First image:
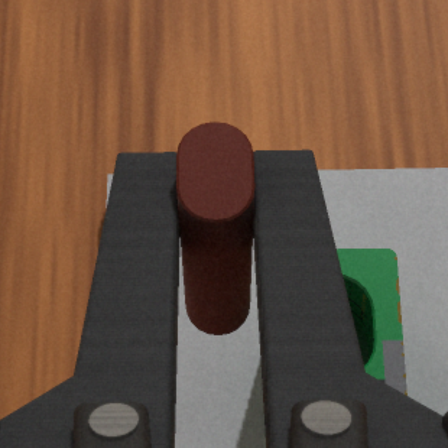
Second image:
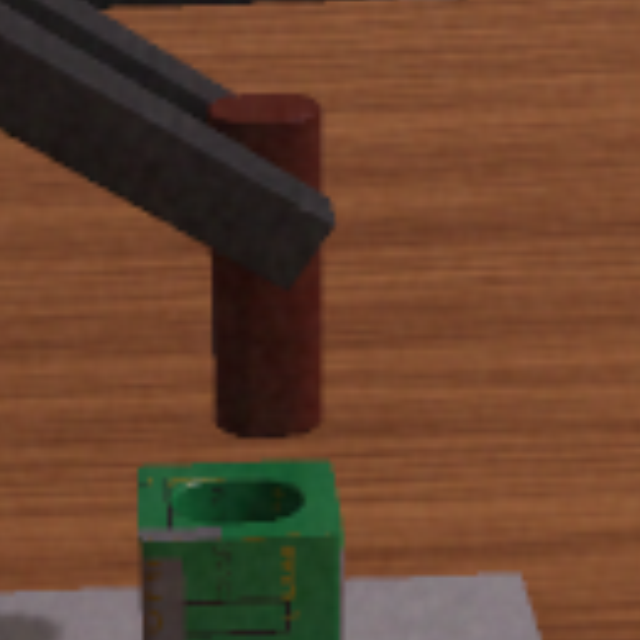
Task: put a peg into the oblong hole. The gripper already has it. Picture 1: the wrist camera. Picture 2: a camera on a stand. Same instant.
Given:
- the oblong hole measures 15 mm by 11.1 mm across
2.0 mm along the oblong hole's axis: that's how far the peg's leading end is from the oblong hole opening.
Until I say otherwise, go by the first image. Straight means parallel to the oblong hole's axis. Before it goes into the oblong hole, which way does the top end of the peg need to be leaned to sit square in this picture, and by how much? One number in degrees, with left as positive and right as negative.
2°
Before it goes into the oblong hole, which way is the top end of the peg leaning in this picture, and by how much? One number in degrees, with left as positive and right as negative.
-2°
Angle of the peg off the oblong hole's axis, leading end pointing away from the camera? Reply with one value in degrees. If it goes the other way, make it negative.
0
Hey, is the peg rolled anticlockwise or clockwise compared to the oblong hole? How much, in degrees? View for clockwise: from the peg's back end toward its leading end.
Anticlockwise, 1 degree
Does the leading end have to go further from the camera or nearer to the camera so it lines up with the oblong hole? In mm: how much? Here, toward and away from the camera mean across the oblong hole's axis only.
Nearer, 4.5 mm
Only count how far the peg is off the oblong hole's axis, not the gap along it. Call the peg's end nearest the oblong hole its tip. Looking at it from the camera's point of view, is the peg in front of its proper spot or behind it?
behind
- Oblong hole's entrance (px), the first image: (333, 325)
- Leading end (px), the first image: (217, 291)
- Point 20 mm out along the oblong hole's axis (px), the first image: (338, 273)
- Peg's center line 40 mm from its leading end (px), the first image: (215, 172)
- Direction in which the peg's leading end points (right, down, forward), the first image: [0.03, 0.52, 0.85]
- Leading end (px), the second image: (268, 420)
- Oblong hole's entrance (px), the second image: (238, 499)
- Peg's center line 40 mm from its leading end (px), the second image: (264, 112)
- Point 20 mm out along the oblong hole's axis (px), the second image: (235, 341)
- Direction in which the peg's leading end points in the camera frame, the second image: [0.02, 0.91, 0.42]
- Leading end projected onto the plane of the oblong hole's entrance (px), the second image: (268, 436)
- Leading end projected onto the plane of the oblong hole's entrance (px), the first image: (218, 296)
